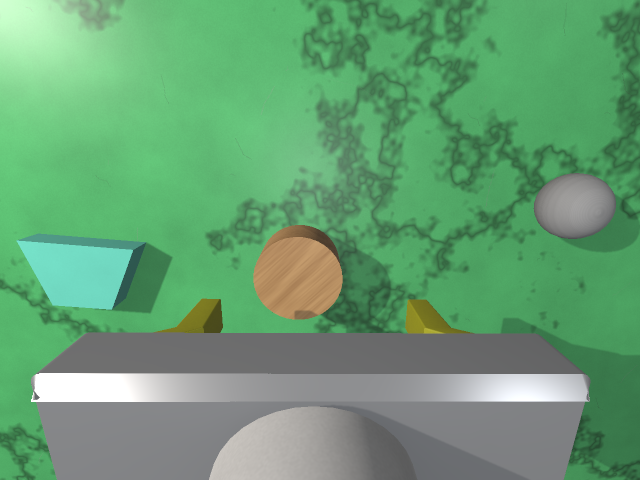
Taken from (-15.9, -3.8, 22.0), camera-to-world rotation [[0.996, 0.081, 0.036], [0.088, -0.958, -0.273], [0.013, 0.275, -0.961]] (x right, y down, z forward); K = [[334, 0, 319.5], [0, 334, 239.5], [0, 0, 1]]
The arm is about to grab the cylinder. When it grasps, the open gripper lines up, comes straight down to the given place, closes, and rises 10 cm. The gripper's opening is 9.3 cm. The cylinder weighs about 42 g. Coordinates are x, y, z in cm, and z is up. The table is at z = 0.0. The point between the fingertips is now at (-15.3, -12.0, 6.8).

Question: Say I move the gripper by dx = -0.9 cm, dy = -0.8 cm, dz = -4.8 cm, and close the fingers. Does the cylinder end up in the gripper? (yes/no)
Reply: yes

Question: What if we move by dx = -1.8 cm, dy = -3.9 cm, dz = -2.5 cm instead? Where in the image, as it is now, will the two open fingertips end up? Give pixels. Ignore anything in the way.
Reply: (202, 348) and (355, 348)

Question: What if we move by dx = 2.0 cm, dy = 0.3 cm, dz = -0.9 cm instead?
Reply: (264, 303) and (439, 304)
